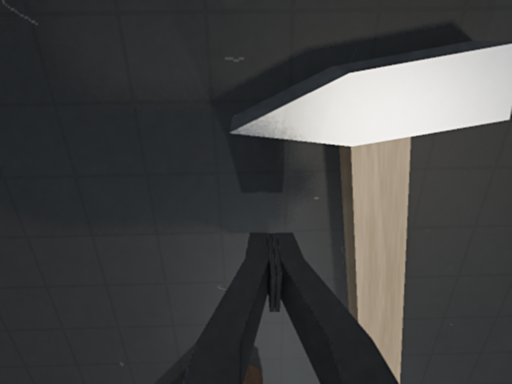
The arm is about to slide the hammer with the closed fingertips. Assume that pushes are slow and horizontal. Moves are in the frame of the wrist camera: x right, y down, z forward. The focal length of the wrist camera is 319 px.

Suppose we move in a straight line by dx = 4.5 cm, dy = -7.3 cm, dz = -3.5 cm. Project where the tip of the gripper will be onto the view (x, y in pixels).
(411, 47)

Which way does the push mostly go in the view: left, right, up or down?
up

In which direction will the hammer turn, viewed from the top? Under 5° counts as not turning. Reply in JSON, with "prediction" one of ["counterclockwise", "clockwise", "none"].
{"prediction": "clockwise"}
